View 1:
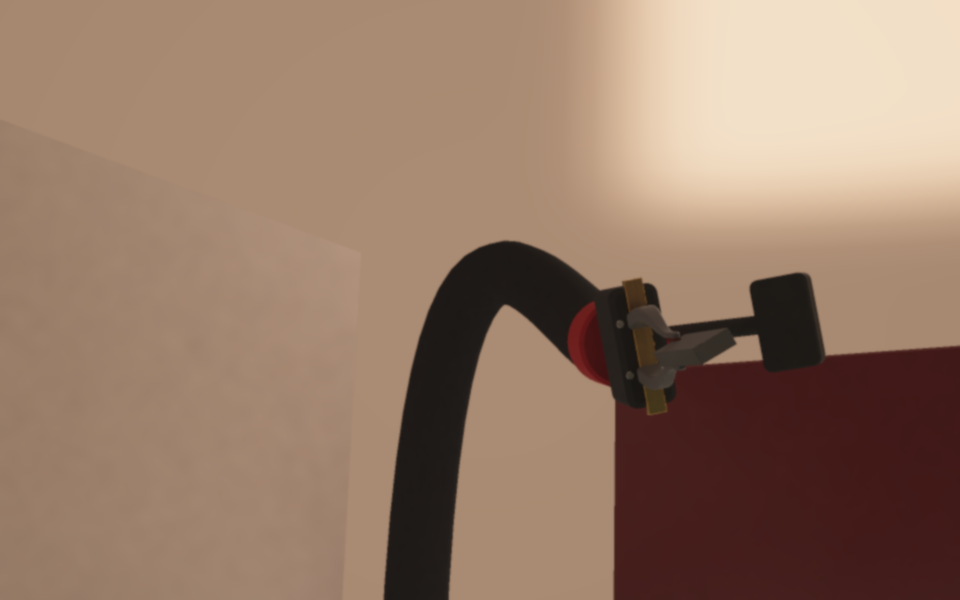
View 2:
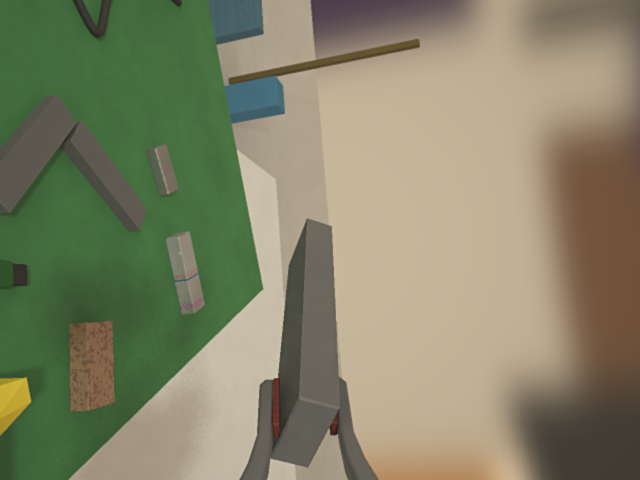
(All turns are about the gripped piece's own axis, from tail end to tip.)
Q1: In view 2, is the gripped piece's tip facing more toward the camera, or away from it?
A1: Away
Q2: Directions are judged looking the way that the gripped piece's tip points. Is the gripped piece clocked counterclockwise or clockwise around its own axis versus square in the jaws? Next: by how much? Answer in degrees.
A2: 19° clockwise
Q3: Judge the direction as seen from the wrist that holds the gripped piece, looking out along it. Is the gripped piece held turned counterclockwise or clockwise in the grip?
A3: Clockwise
